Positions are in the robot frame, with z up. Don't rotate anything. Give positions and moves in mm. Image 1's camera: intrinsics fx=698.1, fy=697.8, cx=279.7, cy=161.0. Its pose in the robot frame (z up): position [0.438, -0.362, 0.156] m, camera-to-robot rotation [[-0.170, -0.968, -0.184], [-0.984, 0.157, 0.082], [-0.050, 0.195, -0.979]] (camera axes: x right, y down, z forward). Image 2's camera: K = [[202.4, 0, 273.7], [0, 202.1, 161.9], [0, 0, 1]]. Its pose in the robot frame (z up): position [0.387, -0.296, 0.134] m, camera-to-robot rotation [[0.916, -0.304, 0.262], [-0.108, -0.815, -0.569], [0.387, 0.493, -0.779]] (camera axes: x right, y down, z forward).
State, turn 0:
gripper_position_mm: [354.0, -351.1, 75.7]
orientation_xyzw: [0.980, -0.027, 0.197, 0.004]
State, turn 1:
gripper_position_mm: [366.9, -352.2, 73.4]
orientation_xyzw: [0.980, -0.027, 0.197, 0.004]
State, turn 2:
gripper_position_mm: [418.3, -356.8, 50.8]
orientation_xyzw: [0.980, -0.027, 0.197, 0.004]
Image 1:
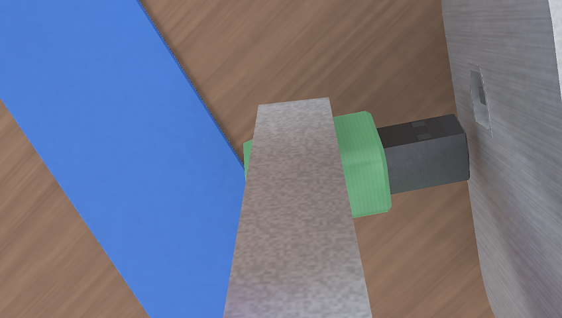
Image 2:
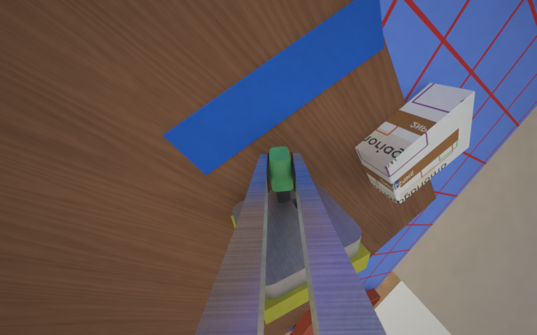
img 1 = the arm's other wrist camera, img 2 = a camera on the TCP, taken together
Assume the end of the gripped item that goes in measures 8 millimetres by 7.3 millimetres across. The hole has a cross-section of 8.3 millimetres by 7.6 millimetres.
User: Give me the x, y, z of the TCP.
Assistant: [418.3, -356.8, 50.8]
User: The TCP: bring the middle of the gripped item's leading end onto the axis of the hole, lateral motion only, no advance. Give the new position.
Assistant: [425.3, -356.6, 56.6]
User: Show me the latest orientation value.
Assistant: [0.980, -0.027, 0.197, 0.004]
